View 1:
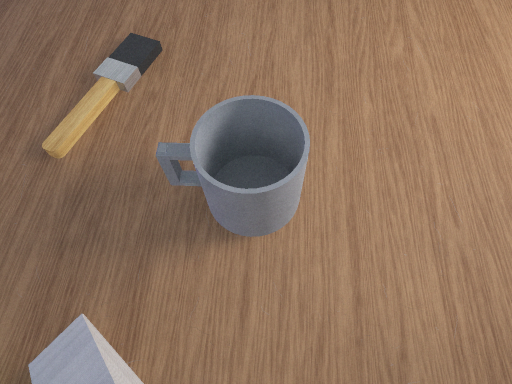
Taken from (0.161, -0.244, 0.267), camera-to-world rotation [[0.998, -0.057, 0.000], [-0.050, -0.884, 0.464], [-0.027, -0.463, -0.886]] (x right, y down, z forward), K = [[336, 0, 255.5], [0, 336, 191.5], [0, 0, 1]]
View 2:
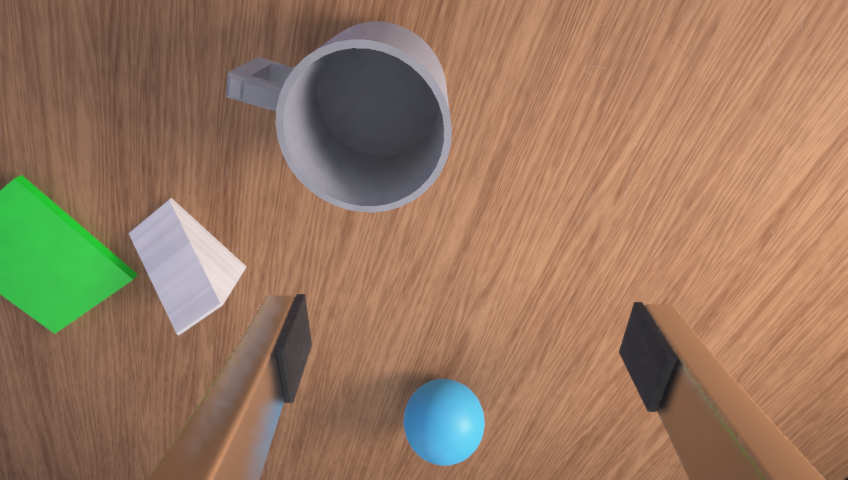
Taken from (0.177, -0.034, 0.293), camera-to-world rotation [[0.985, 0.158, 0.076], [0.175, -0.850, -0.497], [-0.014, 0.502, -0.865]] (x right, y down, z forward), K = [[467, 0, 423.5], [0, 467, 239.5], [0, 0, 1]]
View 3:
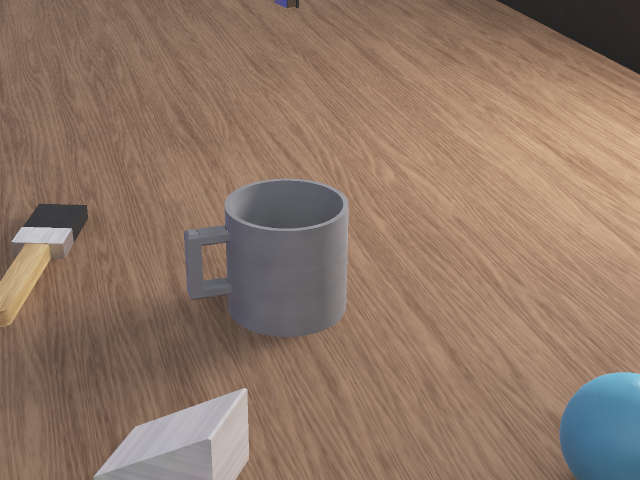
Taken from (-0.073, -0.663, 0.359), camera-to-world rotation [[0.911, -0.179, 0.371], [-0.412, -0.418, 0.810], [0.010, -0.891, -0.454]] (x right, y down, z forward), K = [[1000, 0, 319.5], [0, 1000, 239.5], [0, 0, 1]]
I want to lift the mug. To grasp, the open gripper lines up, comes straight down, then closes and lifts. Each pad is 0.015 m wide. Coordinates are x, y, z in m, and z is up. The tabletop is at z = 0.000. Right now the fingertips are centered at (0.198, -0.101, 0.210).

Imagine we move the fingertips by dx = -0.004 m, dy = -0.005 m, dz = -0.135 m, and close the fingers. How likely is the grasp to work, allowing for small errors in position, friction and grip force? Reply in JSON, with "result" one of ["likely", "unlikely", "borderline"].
{"result": "borderline"}

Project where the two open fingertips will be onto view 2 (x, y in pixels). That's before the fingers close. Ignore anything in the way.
(363, 145) and (513, 148)

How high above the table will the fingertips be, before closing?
0.076 m
